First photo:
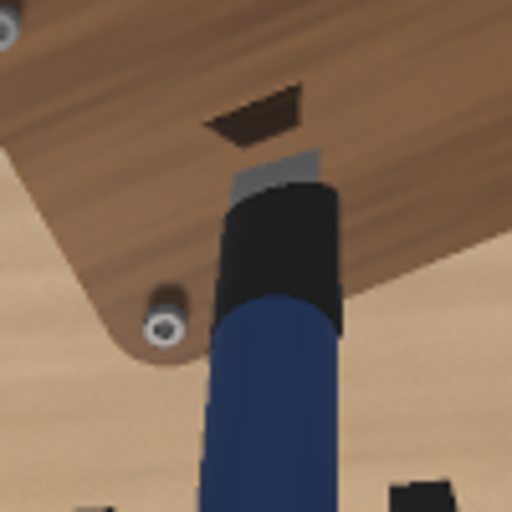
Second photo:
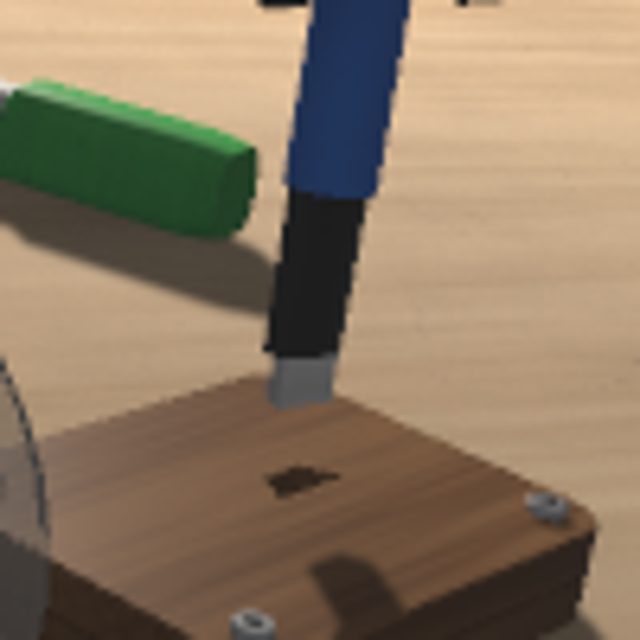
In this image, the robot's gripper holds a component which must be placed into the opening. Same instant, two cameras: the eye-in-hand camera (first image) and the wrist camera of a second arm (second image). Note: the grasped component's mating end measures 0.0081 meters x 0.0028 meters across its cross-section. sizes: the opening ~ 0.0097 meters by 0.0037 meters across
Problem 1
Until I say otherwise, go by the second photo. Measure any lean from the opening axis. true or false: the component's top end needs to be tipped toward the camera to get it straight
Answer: true
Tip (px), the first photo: [282, 172]
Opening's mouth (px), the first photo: [262, 119]
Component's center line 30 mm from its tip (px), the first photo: [271, 422]
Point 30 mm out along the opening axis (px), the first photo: [264, 314]
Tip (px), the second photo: [293, 401]
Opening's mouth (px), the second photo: [297, 479]
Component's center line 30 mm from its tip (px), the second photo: [343, 106]
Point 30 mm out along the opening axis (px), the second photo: [348, 199]
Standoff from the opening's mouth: 8 mm
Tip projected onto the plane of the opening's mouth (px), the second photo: [279, 477]
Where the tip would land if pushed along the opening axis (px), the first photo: [281, 124]
